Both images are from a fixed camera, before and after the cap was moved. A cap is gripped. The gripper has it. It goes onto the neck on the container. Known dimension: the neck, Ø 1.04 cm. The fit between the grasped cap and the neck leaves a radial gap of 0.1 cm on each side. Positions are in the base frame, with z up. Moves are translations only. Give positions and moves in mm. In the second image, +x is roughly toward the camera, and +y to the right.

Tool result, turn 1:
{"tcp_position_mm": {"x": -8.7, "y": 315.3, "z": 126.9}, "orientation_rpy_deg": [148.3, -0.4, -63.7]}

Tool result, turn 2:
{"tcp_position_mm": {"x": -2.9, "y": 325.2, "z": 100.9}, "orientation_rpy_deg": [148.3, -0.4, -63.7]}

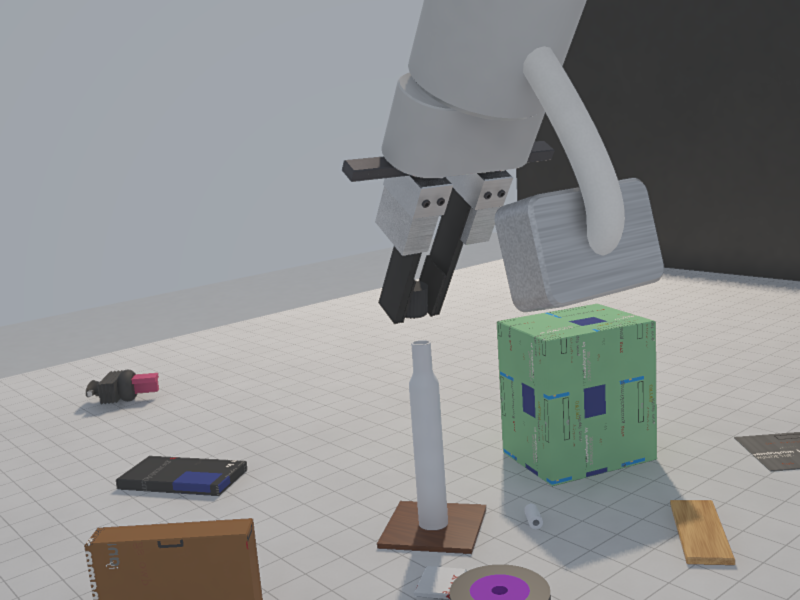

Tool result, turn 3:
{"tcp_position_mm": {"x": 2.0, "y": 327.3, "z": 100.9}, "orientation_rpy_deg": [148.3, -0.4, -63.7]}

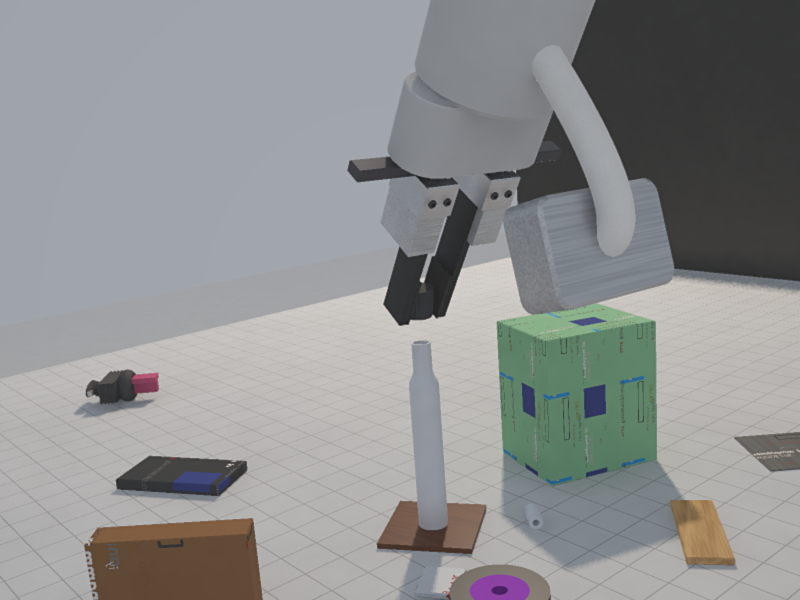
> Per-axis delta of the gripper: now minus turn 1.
{"x": 10.7, "y": 12.0, "z": -26.0}
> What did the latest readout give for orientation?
[148.3, -0.4, -63.7]
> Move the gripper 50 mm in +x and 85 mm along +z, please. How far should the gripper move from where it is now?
{"x": 50.0, "y": 0.0, "z": 85.0}
